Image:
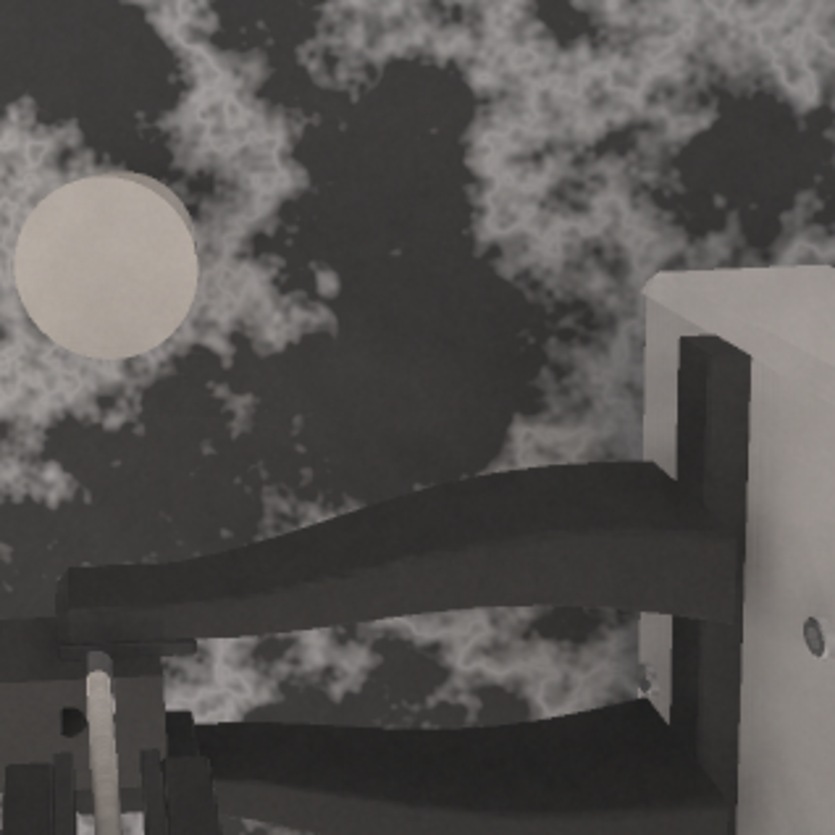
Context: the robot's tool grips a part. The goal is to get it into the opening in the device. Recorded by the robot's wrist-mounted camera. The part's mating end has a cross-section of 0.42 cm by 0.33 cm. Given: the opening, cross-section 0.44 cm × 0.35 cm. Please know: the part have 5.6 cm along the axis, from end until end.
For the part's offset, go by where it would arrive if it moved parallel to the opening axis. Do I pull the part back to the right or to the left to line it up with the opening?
left

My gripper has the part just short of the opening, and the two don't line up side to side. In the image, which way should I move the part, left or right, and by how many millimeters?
Left, 4 mm

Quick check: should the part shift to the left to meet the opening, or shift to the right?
It should shift to the left.

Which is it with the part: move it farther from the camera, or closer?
Move it farther from the camera, 9 mm.

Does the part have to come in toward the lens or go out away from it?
out

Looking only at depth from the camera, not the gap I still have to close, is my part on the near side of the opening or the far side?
It's on the near side.
